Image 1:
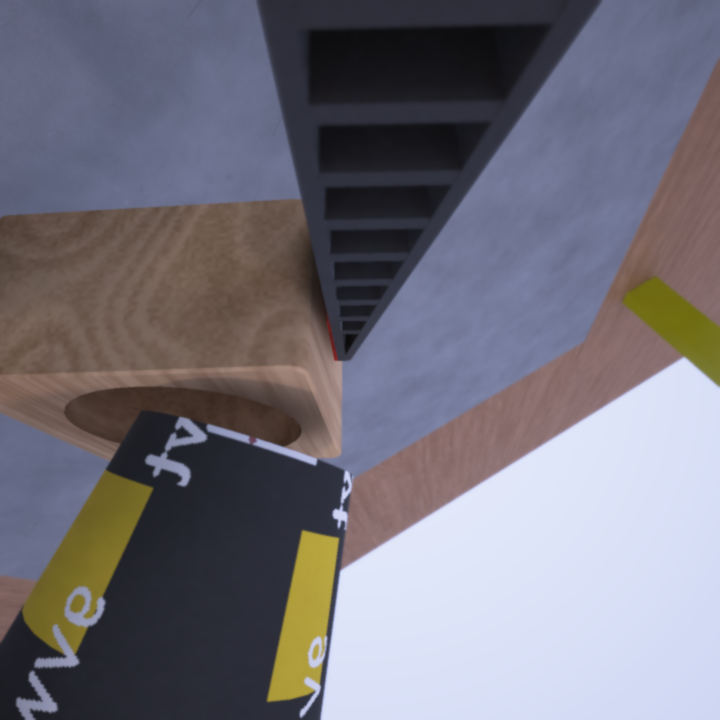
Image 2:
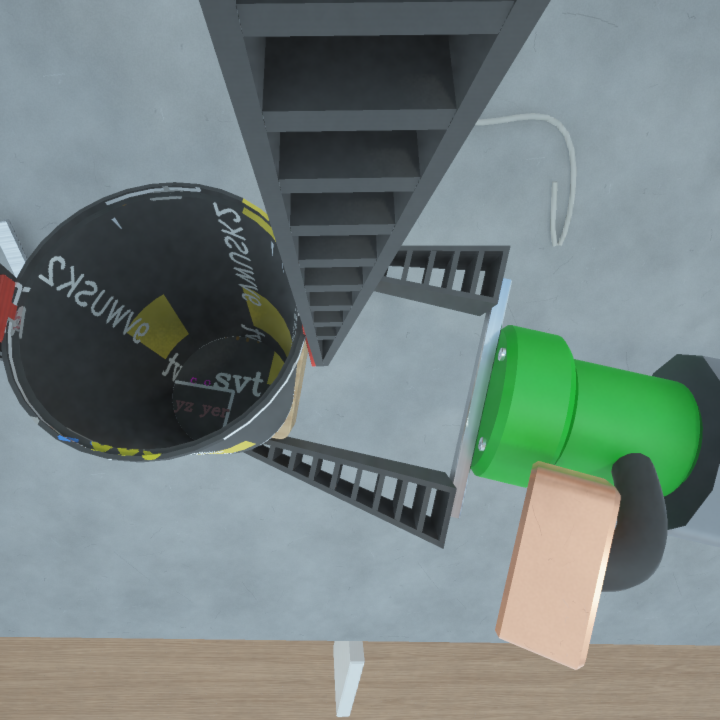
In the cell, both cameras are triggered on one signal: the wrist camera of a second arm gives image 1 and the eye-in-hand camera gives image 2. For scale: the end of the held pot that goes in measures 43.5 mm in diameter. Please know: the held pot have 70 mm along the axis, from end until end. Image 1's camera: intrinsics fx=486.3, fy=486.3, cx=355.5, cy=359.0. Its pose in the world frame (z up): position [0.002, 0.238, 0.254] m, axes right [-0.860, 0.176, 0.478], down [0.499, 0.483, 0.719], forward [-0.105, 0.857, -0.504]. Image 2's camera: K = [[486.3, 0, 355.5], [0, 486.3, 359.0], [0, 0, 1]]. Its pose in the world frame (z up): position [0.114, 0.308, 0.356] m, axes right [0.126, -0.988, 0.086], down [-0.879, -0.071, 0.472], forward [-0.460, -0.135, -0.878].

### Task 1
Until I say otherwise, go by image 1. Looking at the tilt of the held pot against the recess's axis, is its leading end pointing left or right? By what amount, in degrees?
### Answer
13° right
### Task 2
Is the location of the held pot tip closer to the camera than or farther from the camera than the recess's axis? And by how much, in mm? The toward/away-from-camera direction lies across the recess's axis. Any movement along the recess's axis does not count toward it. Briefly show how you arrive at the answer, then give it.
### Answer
Image 1: leading end at x=249, y=446, recess at x=190, y=428
Image 2: leading end at x=232, y=392, recess at x=220, y=341
Let g be the gap along the axis, d the offset away from image 1's camera, and s the offset to the right in image 1
s ≈ 12.7 mm
In image 1 it looks 2.5 mm out along the axis: 0.96 g + 0.28 d - 0.02 s = 2.5
In image 2 it looks -9.3 mm out along the axis: 0.22 g + 0.95 d + 0.22 s = -9.3
Solving: g = 7.1 mm, d = -14.4 mm
So: 14.4 mm closer
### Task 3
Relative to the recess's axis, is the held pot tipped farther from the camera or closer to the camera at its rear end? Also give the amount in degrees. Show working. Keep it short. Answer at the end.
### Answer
If it were straight, the held pot would be seen about 75° from end-on
It's seen about 86° from end-on
Its rear end leans 86 - 75 = 11° farther from the camera, so its leading end points closer to the camera
So: 11° farther
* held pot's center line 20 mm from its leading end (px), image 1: x=214, y=548
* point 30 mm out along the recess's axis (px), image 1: x=169, y=571
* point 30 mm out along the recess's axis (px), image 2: x=199, y=335
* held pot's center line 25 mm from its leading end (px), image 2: x=213, y=370
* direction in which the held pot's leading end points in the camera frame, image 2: [-0.01, 0.32, 0.95]
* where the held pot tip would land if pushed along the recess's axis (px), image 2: x=236, y=391
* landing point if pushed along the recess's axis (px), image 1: x=252, y=413
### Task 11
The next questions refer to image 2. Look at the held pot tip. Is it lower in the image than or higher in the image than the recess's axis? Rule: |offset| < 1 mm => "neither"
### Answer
lower
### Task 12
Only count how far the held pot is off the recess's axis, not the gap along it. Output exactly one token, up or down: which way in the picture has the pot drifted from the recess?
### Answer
down
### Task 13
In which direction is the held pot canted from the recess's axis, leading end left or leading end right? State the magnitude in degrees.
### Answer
3° right
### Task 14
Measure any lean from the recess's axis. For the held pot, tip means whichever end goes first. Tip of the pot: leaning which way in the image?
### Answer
Right
